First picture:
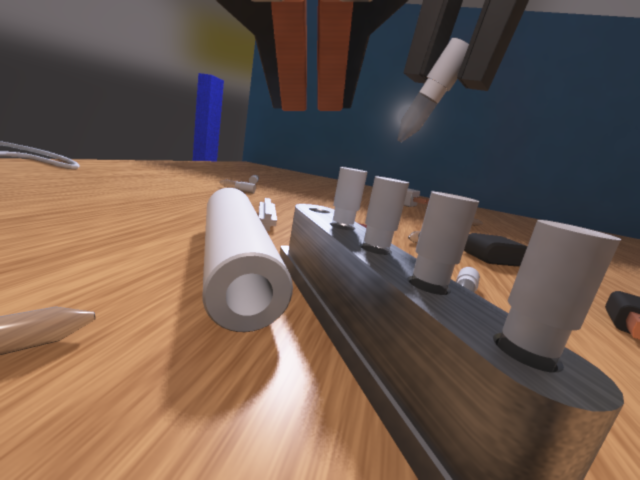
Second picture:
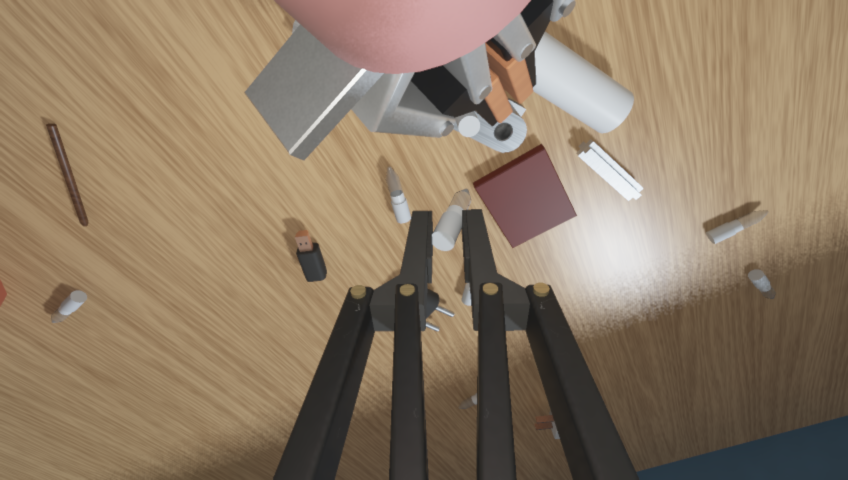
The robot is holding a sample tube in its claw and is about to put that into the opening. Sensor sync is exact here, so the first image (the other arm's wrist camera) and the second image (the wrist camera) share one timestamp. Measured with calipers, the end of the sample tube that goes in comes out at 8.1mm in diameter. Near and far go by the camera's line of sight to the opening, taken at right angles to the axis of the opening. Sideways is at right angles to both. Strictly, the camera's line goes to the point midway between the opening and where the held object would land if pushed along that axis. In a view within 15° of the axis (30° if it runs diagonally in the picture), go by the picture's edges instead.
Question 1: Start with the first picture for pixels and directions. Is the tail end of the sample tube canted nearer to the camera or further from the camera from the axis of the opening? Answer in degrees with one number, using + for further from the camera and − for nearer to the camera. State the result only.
-9
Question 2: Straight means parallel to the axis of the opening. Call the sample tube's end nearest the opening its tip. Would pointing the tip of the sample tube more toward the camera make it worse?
No
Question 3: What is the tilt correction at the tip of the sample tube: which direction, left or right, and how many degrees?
Right, 21°
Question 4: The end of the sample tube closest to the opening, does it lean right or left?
It leans left.
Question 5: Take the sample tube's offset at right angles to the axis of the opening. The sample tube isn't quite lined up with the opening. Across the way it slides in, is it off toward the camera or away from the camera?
toward
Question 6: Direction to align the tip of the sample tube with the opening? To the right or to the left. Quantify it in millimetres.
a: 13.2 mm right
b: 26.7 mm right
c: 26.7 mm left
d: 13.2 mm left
c
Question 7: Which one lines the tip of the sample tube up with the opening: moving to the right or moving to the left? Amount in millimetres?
Left, 26.7 mm
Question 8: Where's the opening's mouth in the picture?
(319, 210)
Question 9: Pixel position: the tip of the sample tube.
(399, 141)
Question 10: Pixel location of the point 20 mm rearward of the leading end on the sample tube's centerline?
(431, 93)
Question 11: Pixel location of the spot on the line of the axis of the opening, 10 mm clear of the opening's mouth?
(323, 188)
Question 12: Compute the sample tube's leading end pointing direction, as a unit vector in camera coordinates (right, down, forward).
[-0.48, 0.77, 0.41]
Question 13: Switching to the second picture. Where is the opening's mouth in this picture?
(503, 132)
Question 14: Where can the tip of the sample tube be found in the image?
(466, 190)
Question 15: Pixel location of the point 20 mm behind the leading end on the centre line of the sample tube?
(454, 215)
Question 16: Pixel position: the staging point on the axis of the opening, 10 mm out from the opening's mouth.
(507, 139)
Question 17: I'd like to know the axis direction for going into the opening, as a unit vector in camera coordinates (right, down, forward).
[-0.06, -0.59, 0.81]
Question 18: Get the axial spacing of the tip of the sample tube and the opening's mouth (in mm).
34.3 mm
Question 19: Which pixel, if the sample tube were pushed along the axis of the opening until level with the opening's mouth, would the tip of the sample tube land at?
(456, 158)
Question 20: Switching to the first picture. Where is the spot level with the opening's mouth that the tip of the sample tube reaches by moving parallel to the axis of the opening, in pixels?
(379, 223)
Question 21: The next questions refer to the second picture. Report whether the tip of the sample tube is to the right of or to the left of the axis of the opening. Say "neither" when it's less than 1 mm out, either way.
Left
